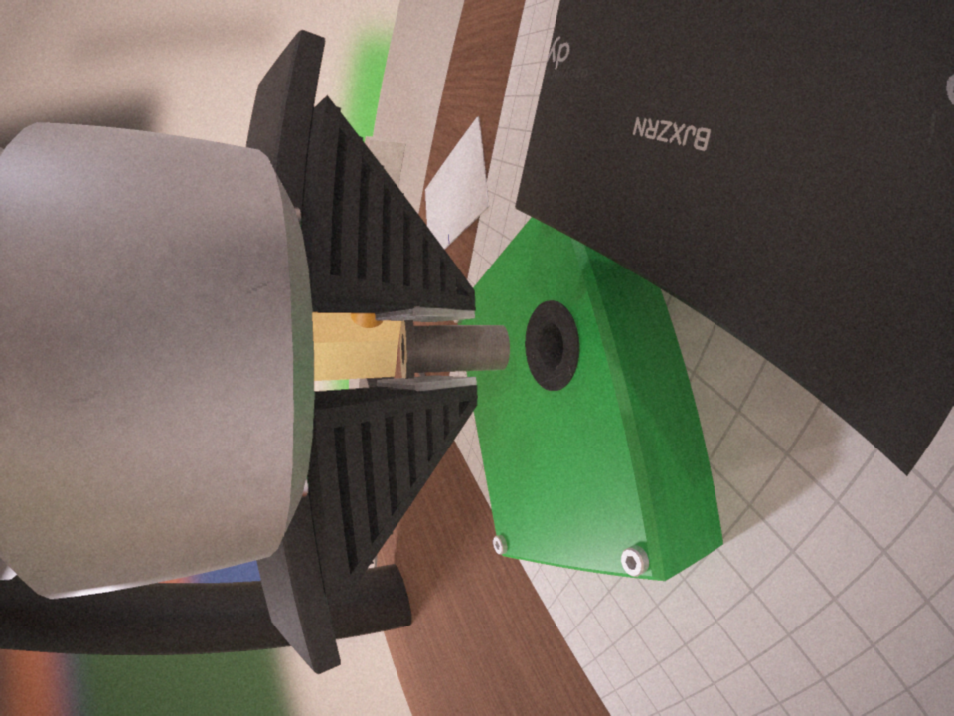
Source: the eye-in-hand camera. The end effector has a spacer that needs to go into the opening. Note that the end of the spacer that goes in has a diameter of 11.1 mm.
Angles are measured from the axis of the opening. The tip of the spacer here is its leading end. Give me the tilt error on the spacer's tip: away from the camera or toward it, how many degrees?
Toward the camera, 9°

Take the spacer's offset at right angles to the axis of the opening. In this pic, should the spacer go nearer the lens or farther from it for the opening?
Nearer

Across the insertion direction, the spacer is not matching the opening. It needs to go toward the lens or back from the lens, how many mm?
Toward the lens, 3 mm.
